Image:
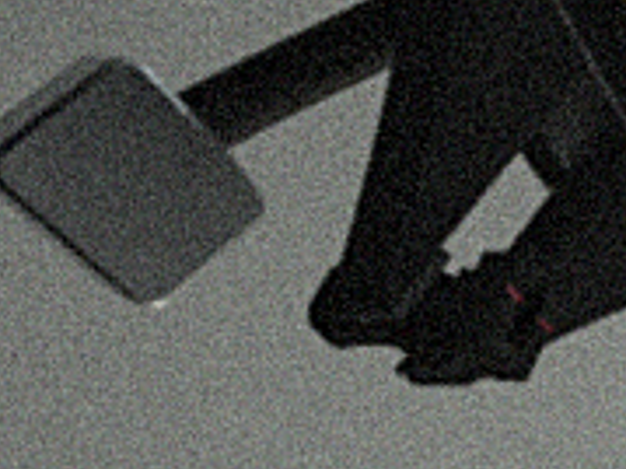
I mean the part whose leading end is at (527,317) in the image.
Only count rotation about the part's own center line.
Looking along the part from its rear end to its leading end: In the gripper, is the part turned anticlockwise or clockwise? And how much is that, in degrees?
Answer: 10° clockwise
